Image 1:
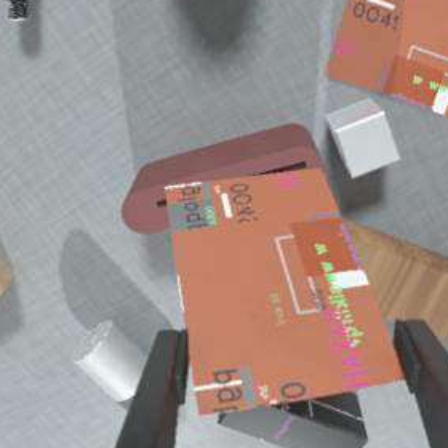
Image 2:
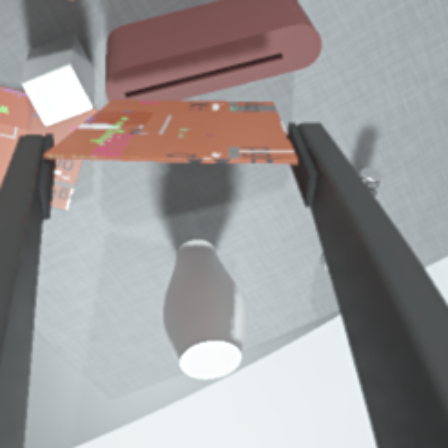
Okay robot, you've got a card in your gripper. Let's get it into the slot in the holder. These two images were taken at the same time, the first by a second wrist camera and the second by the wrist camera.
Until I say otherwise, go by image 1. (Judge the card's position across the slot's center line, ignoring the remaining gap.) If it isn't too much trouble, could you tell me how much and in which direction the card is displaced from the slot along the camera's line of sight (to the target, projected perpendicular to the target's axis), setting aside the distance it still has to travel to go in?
5 mm toward the camera
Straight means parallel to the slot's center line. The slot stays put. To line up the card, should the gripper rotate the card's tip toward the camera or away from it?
Rotate the tip 21.7° away from the camera.
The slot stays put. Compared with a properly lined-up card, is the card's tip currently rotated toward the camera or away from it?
The tip is rotated 21.7° toward the camera.
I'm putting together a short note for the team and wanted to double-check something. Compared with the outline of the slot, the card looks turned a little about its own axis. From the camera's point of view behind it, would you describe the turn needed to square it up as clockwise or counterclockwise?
Counterclockwise
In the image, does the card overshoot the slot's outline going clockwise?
Yes.
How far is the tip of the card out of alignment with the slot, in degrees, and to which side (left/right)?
10.1 degrees, left
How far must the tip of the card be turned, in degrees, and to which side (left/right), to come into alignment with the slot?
10.1 degrees, right
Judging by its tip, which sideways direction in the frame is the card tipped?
Left
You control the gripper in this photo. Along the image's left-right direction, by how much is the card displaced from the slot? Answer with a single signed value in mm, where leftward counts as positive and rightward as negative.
-5 mm
